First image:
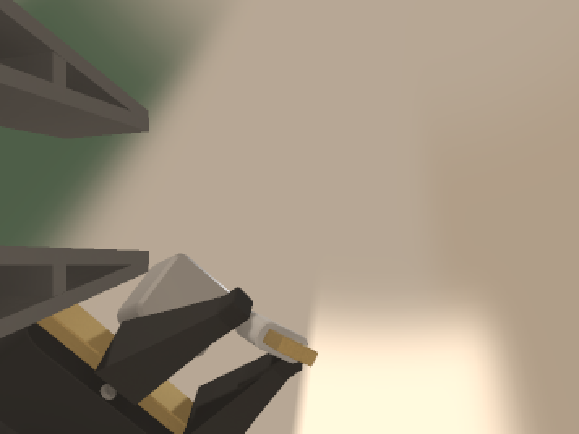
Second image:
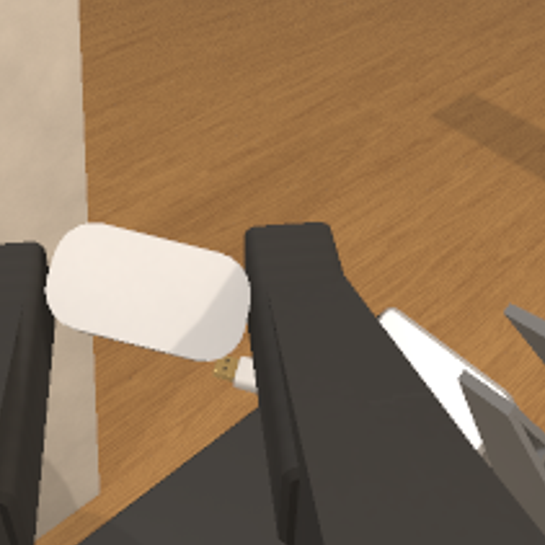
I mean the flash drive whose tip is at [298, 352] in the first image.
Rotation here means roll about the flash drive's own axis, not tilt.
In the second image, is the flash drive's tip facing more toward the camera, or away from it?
Away
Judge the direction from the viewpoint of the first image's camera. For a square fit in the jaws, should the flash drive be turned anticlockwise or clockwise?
Clockwise
